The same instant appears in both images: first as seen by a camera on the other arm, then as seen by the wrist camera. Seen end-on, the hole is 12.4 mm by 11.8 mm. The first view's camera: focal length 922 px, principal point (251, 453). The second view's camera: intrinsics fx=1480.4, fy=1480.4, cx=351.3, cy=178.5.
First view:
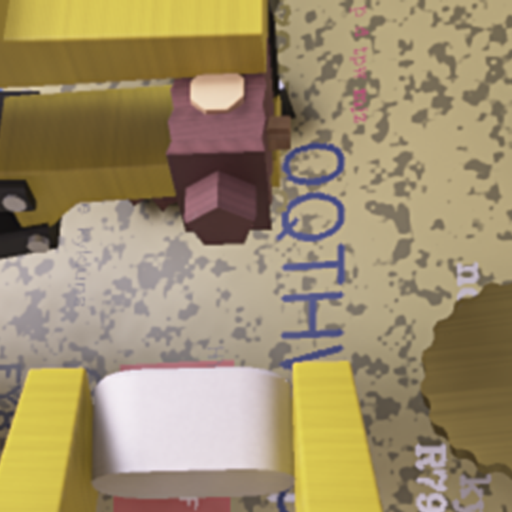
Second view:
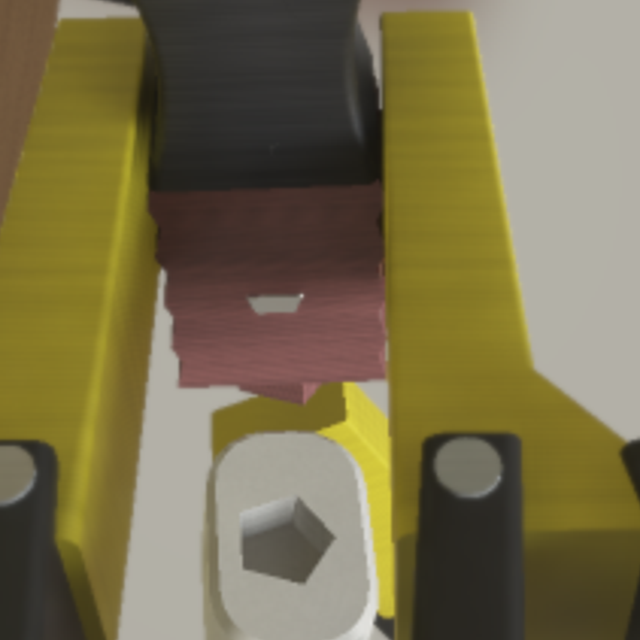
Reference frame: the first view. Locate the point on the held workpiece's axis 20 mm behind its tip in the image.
(224, 134)

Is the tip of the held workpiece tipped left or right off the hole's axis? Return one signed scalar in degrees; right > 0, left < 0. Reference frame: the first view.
-3

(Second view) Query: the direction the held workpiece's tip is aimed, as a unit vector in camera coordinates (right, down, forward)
[0.02, 0.70, 0.71]

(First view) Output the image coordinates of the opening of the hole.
(189, 389)

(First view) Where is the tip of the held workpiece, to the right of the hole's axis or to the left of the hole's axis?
Right

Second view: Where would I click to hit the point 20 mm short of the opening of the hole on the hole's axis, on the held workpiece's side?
(297, 451)

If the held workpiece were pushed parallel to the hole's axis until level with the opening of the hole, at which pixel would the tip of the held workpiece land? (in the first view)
(223, 391)

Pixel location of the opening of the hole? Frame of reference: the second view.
(283, 539)

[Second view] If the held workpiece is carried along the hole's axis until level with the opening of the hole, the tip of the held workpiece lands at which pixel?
(267, 499)

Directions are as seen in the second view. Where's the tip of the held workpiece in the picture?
(285, 363)

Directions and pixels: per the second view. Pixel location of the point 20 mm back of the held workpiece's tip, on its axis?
(275, 243)

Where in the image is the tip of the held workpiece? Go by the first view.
(221, 228)

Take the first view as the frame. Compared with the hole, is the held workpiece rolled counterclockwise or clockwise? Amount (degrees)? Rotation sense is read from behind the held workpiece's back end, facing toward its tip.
Clockwise, 4 degrees

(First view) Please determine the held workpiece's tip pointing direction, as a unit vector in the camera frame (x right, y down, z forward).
[-0.02, 0.93, -0.37]

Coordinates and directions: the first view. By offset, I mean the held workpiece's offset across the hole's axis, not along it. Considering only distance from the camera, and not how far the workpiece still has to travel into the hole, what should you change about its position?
Move it closer to the camera

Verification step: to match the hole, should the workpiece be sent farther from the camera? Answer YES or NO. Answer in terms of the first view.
NO

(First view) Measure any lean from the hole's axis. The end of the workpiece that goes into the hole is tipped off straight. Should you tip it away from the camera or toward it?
away

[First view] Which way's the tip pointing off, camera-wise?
Toward the camera.
